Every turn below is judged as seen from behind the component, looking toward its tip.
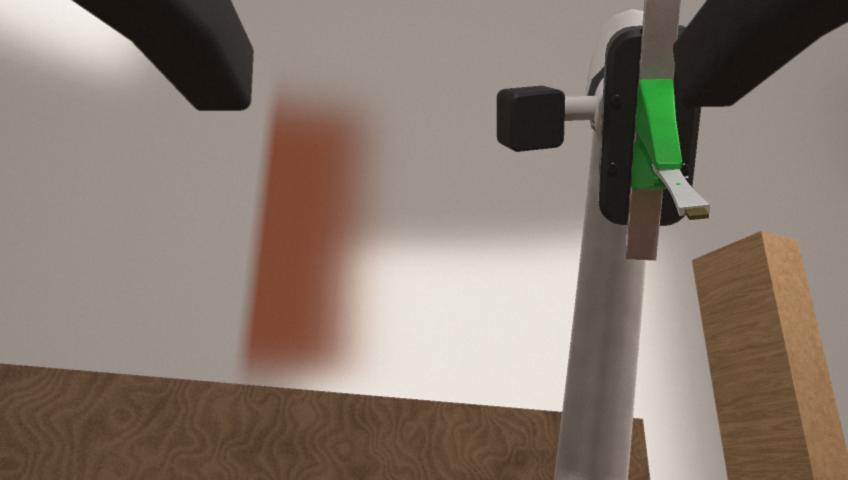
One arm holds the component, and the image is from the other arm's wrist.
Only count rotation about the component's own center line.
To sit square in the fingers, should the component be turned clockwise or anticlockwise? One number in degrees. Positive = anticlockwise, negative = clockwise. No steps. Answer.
8
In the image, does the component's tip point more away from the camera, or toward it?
toward
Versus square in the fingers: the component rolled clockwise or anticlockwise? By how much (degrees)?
8 degrees clockwise
